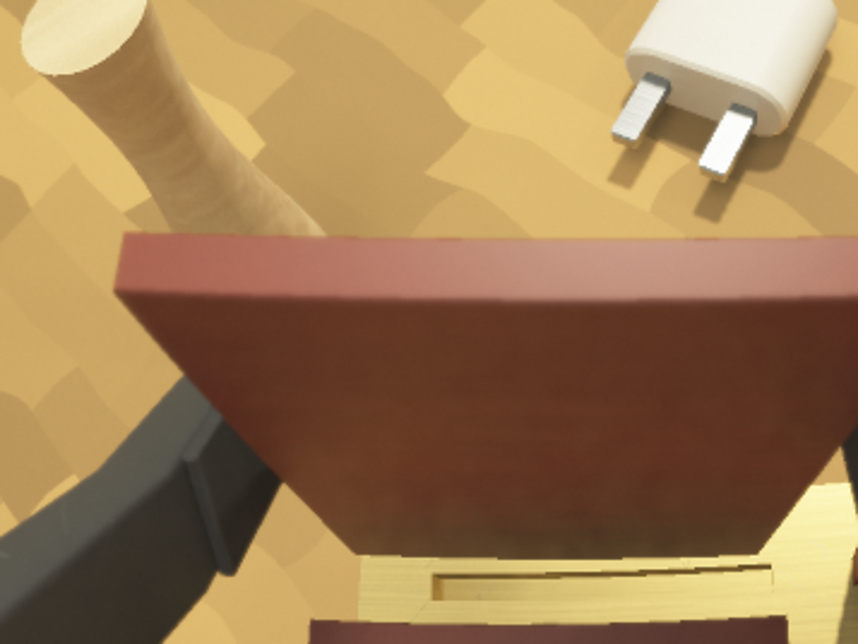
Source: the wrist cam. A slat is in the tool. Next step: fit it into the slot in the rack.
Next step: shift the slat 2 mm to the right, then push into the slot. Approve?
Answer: Not yet. Swing the slat's back end 7.8° to the left and 2.2° toward the top of the picture, pivoting on its tip. Then make that move, and push it straight in.
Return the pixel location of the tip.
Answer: (555,544)
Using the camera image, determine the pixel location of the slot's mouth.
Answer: (599,585)
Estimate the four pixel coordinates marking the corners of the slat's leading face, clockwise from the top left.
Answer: (357,524), (755,524), (757,555), (355,555)
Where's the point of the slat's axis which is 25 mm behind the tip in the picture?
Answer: (550,504)
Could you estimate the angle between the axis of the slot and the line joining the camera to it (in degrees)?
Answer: 13.2
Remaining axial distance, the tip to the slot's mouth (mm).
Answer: Hard to tell from nearly end-on: probably 12 to 32 mm. A look from the side would settle it.
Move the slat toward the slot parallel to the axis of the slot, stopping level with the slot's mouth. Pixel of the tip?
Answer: (585,585)
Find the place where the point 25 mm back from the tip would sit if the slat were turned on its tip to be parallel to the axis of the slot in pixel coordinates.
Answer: (522,495)
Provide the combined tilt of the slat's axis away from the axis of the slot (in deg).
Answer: 8.1
